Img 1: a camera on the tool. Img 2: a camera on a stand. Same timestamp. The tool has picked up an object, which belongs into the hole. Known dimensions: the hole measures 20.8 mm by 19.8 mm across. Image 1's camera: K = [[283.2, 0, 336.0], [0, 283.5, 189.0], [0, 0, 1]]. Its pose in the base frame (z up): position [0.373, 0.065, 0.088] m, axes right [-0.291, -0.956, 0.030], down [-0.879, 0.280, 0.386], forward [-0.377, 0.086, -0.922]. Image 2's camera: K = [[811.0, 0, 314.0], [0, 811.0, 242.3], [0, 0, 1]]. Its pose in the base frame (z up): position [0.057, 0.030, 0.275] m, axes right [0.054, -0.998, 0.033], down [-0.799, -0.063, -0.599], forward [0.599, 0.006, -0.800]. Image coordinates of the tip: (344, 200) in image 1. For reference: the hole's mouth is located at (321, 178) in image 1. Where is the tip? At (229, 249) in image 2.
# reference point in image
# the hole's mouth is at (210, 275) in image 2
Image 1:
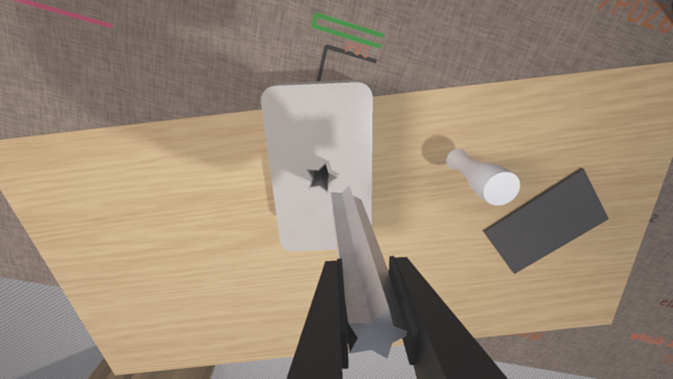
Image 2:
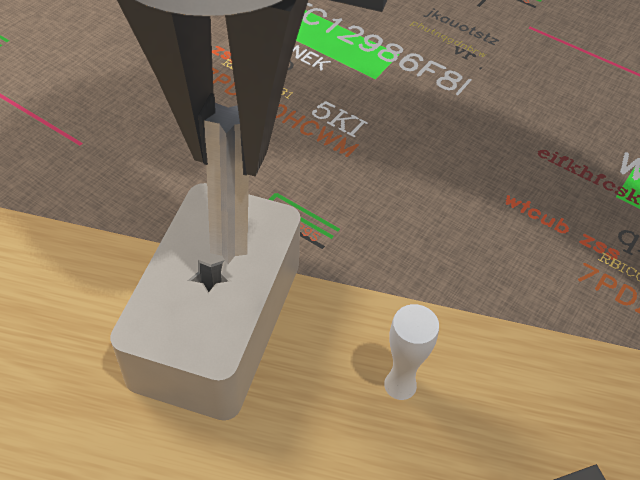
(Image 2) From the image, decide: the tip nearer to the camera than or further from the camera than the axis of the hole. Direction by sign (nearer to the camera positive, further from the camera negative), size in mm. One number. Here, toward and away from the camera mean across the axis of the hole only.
8.2

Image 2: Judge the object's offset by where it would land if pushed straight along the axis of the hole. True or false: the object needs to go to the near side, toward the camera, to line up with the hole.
False

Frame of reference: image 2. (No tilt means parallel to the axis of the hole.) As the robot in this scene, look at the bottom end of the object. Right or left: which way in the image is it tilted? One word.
left

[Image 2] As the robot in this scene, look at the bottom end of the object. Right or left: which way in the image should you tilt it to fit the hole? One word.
right

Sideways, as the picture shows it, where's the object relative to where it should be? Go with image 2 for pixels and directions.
Too far right

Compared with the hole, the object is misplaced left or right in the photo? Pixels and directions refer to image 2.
Right
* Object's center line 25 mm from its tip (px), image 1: (349, 220)
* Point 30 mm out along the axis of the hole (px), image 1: (321, 196)
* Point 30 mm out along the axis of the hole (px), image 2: (206, 242)
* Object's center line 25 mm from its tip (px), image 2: (228, 218)
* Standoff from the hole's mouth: 33.3 mm
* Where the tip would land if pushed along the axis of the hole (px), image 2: (232, 284)
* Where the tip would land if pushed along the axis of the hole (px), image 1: (342, 180)

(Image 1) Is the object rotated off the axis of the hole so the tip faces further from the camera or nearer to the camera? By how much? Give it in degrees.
0.9° further

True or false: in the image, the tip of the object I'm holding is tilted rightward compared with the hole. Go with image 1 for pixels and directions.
False

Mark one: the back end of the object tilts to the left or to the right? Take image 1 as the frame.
right
